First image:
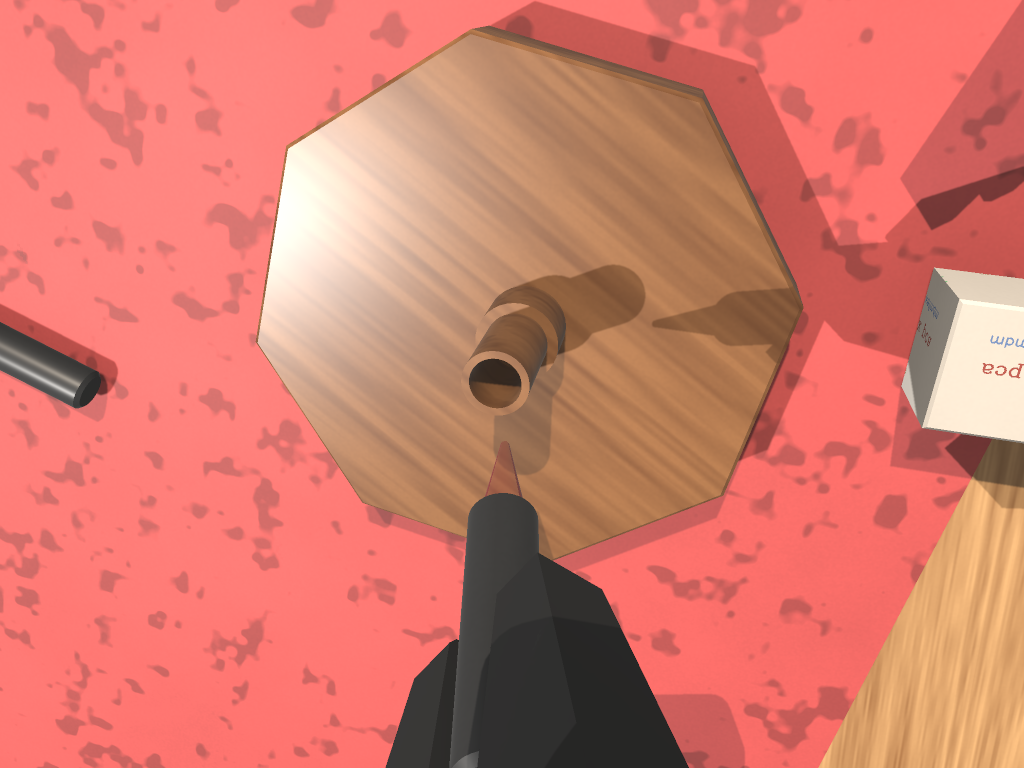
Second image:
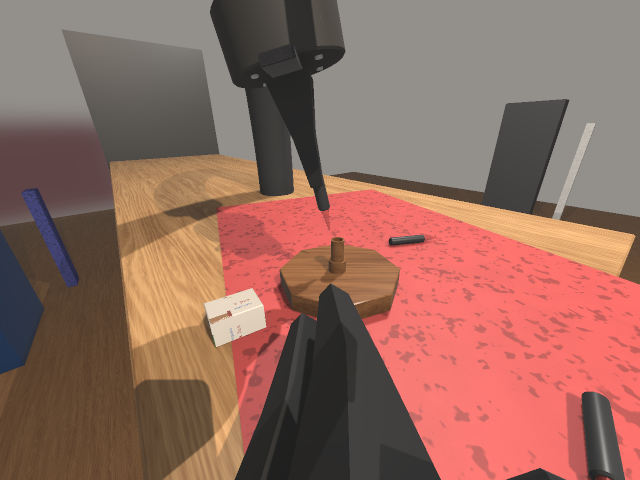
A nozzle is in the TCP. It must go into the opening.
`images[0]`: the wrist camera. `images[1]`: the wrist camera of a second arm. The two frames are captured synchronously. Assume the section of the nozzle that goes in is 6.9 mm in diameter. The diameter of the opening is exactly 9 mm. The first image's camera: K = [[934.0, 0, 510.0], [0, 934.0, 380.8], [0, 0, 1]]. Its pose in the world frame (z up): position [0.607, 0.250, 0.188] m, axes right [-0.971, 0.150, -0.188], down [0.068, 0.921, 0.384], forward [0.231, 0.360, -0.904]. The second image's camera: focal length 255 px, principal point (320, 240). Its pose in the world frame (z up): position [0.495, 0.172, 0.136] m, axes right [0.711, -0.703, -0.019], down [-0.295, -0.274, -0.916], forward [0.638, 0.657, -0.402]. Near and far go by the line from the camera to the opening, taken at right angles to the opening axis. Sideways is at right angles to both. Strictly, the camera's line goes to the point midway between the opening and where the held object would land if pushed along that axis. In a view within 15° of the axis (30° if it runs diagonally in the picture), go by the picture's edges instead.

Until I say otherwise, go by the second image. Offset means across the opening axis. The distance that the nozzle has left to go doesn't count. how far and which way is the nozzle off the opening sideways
6.9 mm left

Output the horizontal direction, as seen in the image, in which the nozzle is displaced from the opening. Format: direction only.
left

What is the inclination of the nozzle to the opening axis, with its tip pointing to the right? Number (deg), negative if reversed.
+13

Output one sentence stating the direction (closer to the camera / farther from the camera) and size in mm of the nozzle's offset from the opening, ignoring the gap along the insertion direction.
The nozzle is 3.4 mm farther from the camera.
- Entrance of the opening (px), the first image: (495, 383)
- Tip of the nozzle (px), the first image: (504, 444)
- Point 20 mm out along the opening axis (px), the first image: (467, 435)
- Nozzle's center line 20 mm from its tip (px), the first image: (503, 523)
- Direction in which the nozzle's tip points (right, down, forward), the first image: [0.01, -0.51, 0.86]
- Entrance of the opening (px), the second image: (337, 239)
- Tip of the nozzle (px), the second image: (329, 229)
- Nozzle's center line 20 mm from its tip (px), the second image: (324, 207)
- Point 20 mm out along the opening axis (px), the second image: (337, 217)
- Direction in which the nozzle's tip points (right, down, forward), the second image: [0.24, 0.89, 0.39]
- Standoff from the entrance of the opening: 8.2 mm
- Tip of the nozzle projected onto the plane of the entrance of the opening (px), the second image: (329, 237)
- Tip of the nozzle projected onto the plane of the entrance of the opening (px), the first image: (514, 422)

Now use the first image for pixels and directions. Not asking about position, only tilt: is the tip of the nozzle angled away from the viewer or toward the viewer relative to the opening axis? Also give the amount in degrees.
3 degrees toward

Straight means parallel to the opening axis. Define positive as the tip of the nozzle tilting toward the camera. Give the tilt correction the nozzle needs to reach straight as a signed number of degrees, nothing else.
-3
